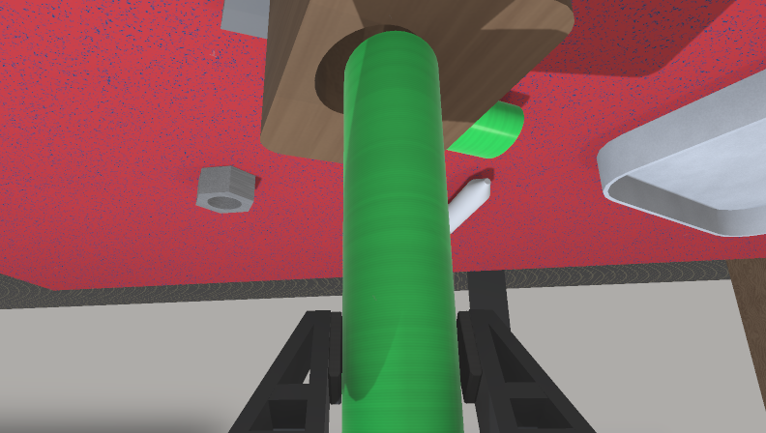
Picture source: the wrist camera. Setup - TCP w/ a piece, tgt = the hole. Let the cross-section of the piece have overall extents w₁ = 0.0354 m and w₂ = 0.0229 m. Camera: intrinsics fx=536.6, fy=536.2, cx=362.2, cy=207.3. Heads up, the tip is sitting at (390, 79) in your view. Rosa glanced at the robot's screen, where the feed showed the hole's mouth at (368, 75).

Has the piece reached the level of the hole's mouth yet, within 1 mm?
yes
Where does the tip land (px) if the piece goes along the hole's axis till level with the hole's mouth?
(390, 78)
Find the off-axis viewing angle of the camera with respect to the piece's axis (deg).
55.0
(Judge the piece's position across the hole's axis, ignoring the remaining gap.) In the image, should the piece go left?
Yes
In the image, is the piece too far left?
No
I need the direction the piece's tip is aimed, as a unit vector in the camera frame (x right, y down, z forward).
[-0.01, -0.93, 0.37]
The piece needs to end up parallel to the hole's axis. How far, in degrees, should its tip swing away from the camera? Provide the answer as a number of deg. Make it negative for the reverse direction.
0.0
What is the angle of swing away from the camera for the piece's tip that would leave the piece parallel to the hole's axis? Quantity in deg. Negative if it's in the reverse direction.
0.0
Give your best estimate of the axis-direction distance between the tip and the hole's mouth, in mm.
0
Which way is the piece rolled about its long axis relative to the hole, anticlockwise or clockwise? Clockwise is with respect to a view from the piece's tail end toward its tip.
anticlockwise
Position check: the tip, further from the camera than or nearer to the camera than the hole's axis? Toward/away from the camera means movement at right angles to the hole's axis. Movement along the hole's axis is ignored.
further
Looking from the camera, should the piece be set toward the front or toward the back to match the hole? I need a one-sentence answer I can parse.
It should be set toward the front.
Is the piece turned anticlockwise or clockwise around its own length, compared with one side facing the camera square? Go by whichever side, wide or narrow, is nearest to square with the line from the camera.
clockwise
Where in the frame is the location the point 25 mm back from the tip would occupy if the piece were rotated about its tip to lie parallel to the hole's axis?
(393, 171)
